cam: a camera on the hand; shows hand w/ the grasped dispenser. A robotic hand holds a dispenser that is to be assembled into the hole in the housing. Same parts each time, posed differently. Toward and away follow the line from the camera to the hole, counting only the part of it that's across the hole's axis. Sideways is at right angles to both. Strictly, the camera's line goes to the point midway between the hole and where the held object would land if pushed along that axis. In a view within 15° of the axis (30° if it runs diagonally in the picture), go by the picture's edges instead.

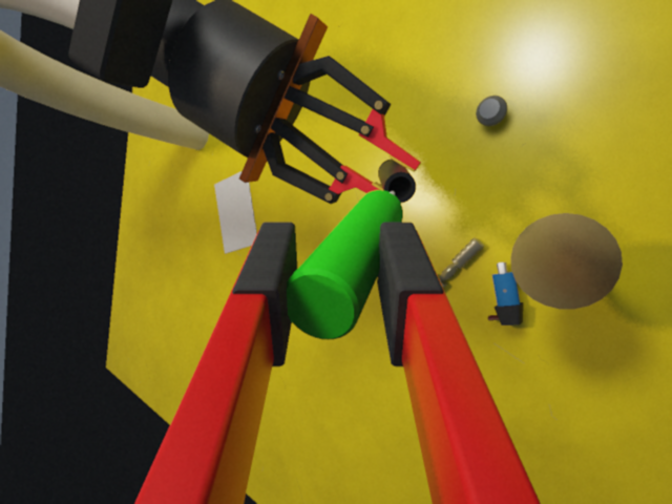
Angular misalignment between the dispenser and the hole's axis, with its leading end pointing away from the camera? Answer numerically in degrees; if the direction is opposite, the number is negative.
9.6
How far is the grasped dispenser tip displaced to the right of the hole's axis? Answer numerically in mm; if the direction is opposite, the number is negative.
-4.7
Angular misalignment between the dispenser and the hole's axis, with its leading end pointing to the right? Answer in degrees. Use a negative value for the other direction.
13.8
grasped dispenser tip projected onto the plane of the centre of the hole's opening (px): (387, 182)
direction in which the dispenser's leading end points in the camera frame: [0.29, -0.38, 0.88]

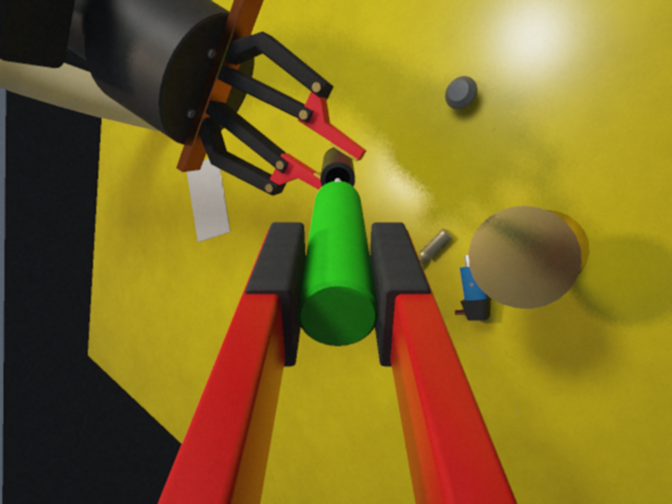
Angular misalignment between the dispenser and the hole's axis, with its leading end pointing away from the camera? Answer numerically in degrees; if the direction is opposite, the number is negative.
0.0
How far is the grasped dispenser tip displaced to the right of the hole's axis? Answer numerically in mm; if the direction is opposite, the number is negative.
0.0
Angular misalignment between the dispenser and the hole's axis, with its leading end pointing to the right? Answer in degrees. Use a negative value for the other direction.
0.0
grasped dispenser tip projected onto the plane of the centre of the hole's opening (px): (337, 179)
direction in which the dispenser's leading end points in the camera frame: [0.00, -0.46, 0.89]

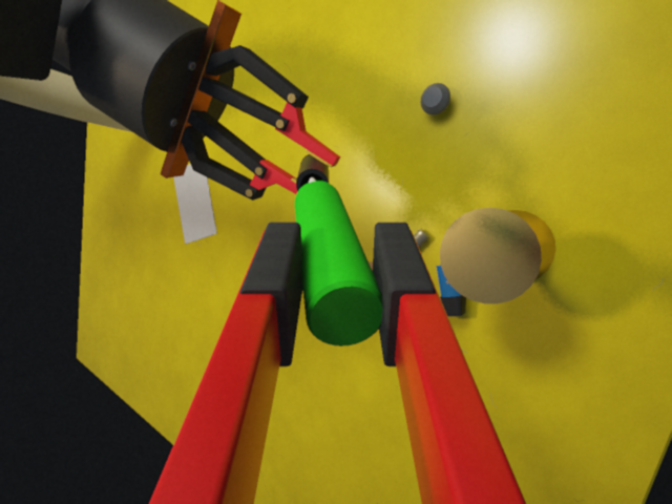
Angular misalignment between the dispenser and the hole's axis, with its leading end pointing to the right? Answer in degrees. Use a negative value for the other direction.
-6.3
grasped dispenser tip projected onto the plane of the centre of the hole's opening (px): (312, 172)
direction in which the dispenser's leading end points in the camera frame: [-0.14, -0.47, 0.87]

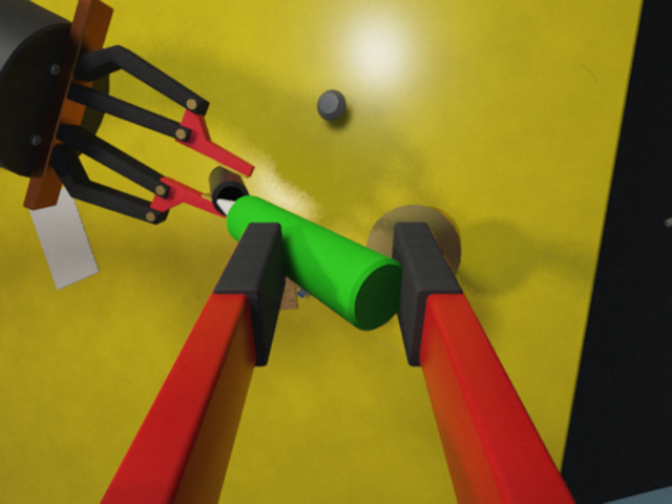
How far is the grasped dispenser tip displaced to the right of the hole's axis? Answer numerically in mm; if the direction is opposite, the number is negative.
-5.3
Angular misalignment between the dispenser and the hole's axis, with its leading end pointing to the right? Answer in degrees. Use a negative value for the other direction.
-17.4
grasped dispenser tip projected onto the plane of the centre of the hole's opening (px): (219, 200)
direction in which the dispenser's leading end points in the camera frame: [-0.60, -0.31, 0.74]

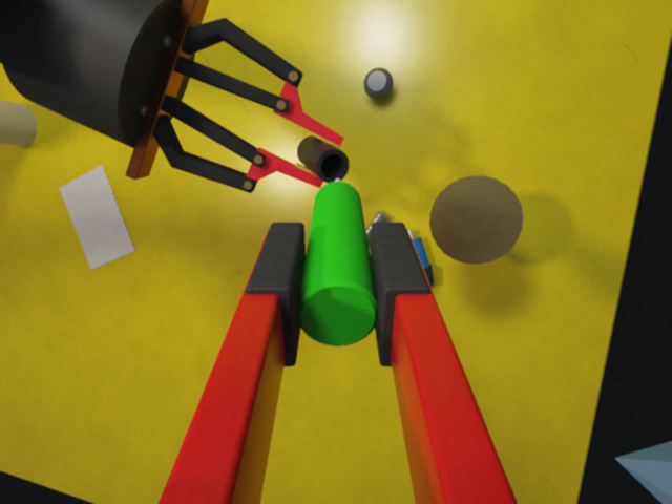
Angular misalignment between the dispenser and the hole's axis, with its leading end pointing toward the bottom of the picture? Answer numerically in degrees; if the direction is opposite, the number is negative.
0.0
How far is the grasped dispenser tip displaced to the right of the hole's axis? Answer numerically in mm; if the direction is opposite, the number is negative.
-0.5
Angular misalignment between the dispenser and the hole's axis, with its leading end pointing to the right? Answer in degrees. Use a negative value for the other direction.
21.4
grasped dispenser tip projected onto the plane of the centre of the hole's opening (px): (332, 176)
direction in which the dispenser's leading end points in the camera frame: [0.00, -0.46, 0.89]

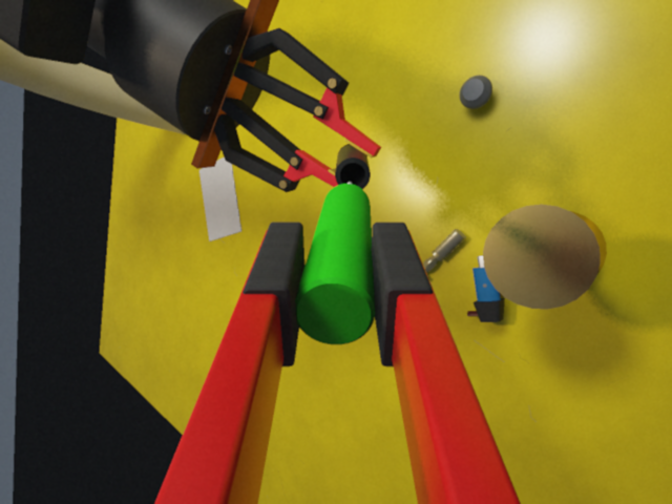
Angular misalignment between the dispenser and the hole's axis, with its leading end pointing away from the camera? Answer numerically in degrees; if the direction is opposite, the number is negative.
0.8
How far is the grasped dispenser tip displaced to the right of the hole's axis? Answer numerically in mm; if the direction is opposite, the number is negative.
-1.6
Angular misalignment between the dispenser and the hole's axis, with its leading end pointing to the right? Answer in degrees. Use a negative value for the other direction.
2.1
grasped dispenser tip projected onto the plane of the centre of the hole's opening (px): (349, 182)
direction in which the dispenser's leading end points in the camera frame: [0.06, -0.44, 0.89]

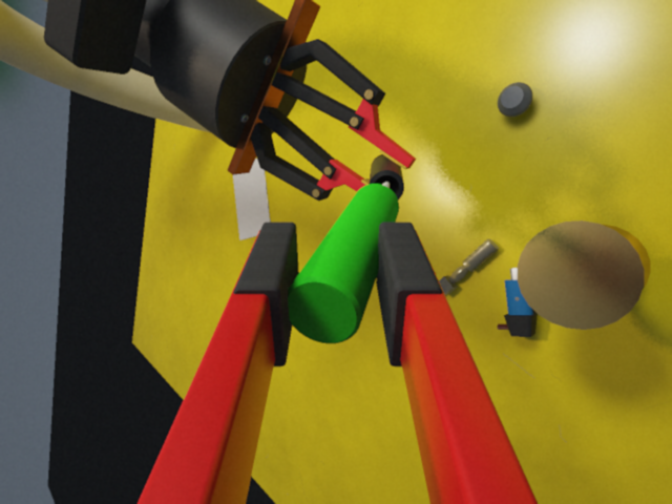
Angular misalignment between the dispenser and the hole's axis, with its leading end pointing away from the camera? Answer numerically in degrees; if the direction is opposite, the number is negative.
1.3
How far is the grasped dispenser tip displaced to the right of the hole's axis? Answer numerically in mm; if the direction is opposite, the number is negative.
0.4
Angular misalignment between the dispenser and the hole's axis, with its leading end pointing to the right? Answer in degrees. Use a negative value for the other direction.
8.9
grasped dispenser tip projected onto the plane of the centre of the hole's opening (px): (386, 183)
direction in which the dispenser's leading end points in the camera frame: [0.26, -0.44, 0.86]

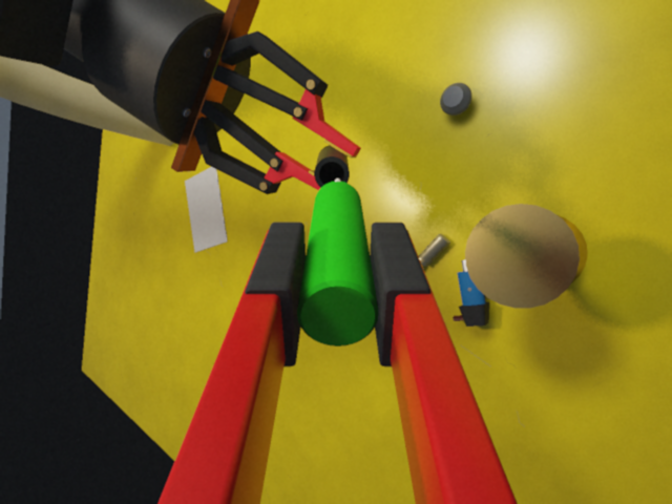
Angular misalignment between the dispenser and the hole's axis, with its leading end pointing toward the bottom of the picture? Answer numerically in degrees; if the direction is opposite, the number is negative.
-2.8
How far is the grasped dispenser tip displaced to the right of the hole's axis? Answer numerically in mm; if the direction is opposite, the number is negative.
3.0
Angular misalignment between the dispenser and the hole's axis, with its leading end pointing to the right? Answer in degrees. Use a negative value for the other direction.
0.1
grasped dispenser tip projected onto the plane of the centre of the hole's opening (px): (337, 179)
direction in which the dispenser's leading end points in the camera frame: [0.00, -0.46, 0.89]
